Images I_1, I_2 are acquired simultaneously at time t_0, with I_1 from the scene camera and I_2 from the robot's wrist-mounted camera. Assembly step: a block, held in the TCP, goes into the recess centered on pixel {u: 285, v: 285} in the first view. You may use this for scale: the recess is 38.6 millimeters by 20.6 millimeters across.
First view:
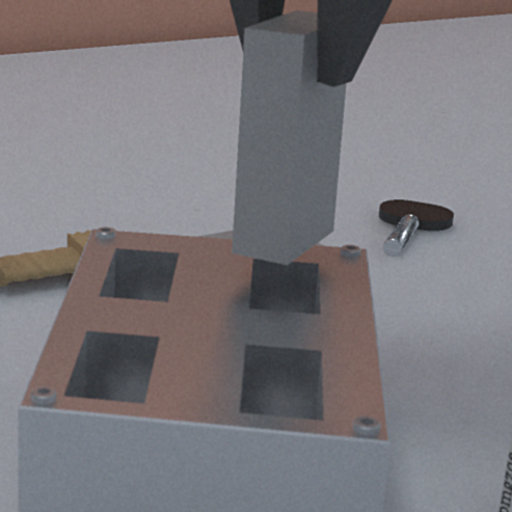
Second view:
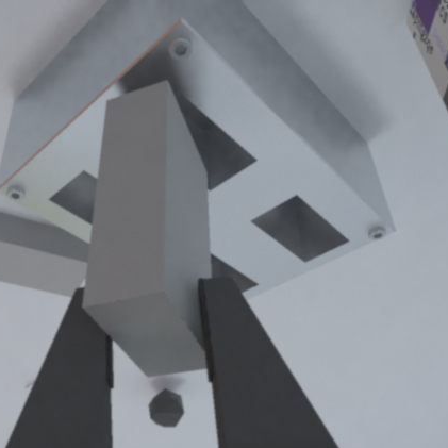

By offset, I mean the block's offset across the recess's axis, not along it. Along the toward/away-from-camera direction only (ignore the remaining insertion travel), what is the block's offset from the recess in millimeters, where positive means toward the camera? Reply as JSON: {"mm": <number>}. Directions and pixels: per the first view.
{"mm": -15.6}
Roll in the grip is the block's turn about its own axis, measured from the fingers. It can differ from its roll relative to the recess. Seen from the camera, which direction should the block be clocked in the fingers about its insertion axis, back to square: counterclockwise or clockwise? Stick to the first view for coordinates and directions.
clockwise
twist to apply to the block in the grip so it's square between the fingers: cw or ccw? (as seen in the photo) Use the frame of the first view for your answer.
cw
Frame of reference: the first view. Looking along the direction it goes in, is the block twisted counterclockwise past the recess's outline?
No.
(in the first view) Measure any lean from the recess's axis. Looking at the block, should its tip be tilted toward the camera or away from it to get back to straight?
away
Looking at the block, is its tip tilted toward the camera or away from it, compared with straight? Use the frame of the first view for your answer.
toward
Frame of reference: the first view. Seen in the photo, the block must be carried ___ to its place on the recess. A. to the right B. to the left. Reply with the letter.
A
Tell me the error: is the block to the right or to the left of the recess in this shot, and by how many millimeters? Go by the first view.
To the left, 1.5 millimeters
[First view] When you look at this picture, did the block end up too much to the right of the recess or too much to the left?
left
